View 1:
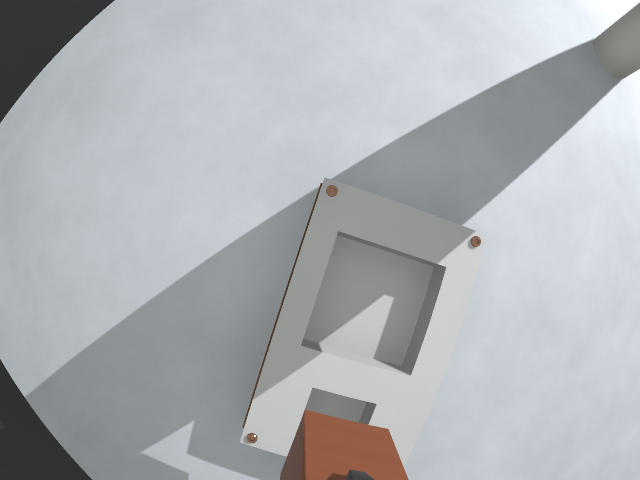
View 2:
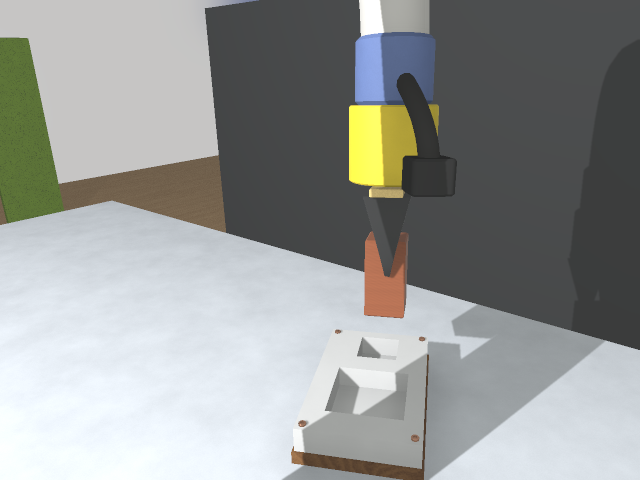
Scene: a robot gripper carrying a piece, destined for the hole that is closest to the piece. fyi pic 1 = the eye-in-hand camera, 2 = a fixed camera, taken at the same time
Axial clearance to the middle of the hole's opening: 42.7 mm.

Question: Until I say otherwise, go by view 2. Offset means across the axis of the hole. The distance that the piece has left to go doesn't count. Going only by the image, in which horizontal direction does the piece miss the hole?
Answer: Rightward

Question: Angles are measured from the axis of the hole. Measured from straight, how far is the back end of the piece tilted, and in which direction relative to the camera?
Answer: 4.3°, away from the camera

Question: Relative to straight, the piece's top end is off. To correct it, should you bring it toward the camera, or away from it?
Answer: toward

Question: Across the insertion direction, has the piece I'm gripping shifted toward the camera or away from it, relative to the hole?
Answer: It has shifted toward the camera.

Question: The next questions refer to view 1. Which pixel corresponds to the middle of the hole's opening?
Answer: x=334, y=424

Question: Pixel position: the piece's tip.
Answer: x=333, y=451

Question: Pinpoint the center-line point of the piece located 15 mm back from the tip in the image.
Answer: x=335, y=475

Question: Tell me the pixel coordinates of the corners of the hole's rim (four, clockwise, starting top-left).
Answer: x=312, y=387, x=376, y=403, x=354, y=457, x=292, y=442

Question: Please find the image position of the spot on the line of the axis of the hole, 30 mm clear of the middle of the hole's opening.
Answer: x=339, y=454

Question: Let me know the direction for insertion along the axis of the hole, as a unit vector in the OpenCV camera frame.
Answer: [-0.04, 0.08, 1.00]

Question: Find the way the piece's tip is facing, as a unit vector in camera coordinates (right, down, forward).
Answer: [-0.02, 0.00, 1.00]

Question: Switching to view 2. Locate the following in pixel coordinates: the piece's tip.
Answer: x=385, y=310

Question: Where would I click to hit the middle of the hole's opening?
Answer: x=378, y=347

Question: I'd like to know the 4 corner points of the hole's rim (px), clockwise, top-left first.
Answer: x=362, y=336, x=398, y=339, x=395, y=360, x=356, y=356

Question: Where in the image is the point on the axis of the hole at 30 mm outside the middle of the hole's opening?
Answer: x=378, y=318

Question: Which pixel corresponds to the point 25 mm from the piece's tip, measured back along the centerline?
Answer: x=386, y=282

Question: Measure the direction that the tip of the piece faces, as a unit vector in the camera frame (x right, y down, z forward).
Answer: [0.01, 0.96, 0.27]

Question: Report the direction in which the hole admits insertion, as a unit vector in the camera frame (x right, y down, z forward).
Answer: [0.02, 0.94, 0.34]

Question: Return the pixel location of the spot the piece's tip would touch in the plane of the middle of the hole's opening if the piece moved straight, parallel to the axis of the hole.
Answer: x=384, y=353

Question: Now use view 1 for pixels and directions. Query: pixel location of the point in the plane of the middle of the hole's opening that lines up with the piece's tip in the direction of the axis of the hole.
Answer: x=327, y=408

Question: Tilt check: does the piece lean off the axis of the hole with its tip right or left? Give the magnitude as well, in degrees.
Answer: right, 1.7 degrees

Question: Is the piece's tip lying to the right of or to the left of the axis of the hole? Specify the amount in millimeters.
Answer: left, 2 mm

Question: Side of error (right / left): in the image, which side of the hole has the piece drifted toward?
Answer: Left
